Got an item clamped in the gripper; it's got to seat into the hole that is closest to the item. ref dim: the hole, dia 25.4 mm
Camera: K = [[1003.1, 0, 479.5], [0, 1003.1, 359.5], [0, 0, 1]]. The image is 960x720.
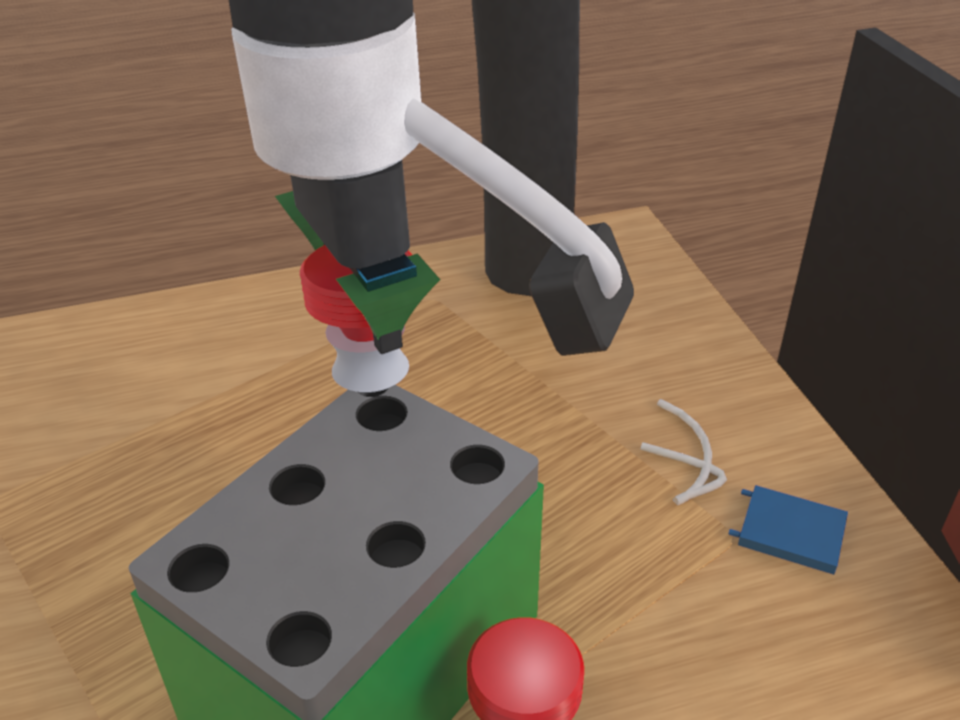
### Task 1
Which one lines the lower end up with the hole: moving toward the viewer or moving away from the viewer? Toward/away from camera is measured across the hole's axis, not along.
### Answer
toward
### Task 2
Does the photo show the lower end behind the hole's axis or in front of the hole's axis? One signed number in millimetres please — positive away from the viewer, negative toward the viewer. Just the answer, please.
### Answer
9.1
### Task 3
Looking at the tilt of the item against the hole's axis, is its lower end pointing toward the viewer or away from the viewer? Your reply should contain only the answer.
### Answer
toward
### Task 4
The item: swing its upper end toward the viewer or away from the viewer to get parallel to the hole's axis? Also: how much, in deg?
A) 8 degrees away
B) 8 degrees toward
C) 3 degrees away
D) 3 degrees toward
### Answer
D
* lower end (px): (372, 386)
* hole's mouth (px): (381, 413)
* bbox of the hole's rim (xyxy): [357, 396, 405, 430]
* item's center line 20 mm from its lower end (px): (368, 356)
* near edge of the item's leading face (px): (373, 396)
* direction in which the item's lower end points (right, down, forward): [0.04, 0.80, 0.60]
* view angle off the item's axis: 52 degrees
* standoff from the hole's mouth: 10.7 mm
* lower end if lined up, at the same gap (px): (380, 397)
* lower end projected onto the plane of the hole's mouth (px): (374, 402)
